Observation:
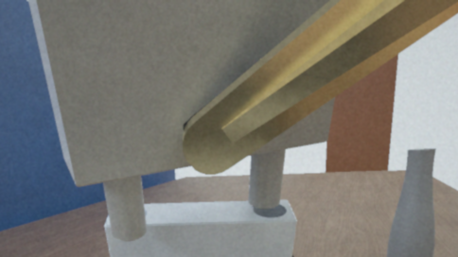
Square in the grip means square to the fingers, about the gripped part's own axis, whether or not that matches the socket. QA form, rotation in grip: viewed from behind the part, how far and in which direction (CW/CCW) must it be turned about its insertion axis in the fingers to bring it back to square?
22° CW

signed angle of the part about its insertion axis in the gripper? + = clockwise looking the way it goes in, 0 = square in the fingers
-22°

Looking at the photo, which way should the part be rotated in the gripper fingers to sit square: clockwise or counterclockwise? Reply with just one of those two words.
clockwise

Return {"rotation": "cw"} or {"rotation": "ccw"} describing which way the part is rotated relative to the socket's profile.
{"rotation": "ccw"}

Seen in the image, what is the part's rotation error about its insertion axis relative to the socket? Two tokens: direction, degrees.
anticlockwise 22

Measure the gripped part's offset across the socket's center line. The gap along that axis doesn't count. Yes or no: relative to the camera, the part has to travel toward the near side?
No

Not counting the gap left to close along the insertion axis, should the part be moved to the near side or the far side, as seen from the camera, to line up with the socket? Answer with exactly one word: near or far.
far
